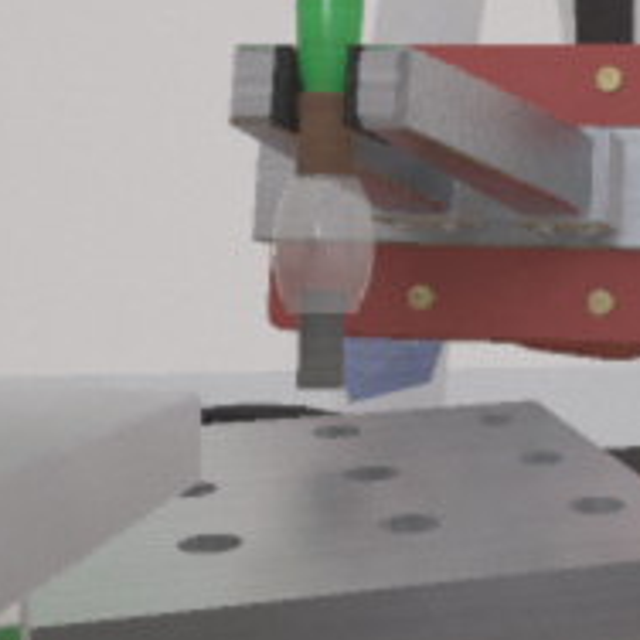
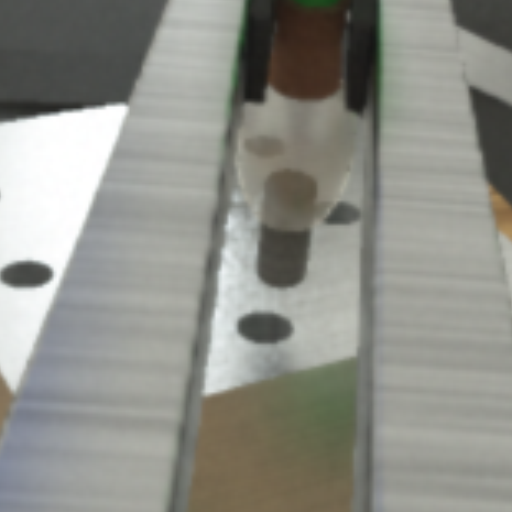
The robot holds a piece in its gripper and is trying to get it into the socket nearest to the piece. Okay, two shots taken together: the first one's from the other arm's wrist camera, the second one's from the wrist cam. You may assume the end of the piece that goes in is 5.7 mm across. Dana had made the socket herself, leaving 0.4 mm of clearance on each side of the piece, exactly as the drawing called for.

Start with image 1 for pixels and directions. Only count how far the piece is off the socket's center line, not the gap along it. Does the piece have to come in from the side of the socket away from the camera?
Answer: No
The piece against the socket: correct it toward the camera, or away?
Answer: away
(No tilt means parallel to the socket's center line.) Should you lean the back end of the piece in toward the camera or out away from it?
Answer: toward
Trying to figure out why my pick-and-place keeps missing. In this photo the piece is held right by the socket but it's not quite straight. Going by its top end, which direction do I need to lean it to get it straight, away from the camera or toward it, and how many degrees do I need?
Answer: Toward the camera, 11°
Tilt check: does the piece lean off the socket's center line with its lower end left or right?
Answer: Left
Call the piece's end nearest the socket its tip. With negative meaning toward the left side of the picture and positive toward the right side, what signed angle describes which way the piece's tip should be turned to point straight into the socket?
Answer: +2°
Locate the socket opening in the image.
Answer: [336, 431]
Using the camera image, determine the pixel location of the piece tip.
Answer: [319, 389]
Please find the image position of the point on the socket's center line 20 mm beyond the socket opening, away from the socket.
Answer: [335, 274]
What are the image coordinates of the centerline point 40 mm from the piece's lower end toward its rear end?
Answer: [328, 72]
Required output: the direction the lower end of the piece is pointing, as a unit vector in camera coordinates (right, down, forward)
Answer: [0.00, 0.99, -0.14]
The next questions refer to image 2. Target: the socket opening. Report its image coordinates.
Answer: [264, 327]
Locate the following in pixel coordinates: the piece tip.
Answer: [280, 271]
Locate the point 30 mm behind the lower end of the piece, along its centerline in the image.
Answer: [307, 50]
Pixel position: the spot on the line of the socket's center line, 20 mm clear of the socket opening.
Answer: [276, 168]
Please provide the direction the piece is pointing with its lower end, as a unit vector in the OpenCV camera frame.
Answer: [-0.13, 0.83, 0.54]
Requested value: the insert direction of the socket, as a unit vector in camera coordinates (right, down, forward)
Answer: [-0.10, 0.92, 0.37]
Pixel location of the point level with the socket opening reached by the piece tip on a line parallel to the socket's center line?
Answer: [277, 317]
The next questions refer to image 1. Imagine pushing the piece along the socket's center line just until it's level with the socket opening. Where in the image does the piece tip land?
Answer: [320, 435]
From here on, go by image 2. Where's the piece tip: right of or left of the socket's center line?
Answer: Right
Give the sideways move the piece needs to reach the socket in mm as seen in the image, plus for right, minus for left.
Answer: -1.4 mm
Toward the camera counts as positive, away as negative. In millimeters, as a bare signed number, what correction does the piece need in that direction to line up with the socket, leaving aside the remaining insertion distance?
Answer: 2.3
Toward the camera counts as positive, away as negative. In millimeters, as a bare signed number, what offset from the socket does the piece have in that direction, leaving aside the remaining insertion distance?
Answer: -2.3
